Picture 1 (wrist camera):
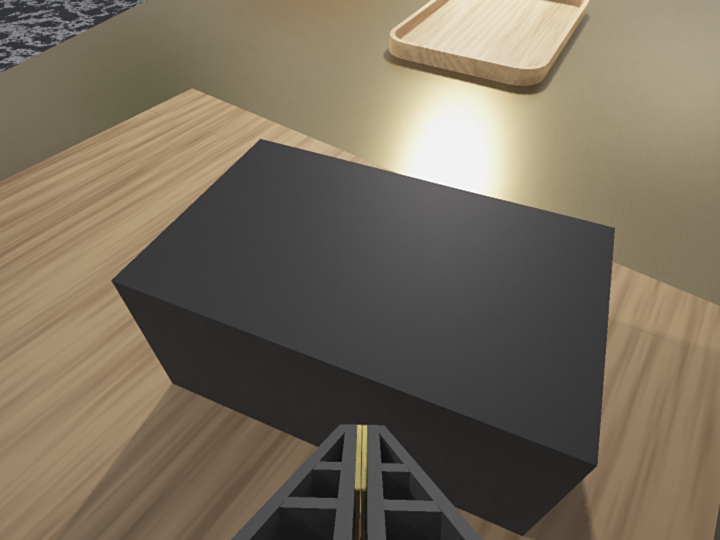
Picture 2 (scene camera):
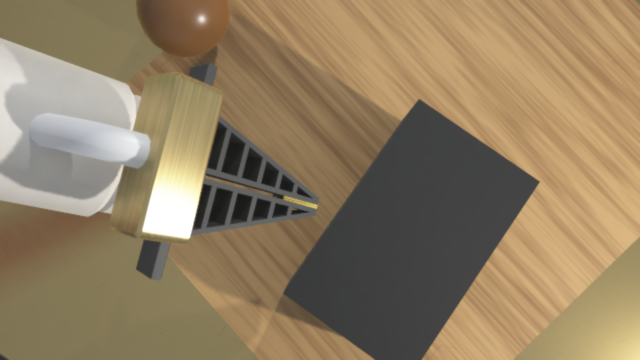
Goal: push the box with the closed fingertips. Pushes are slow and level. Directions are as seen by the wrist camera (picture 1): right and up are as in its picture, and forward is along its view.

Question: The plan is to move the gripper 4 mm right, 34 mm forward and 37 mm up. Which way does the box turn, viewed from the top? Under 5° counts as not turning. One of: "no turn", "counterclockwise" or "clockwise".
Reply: no turn

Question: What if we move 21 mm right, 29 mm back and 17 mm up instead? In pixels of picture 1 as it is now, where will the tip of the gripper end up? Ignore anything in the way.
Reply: [464, 420]

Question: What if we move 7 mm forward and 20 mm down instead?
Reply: [361, 510]
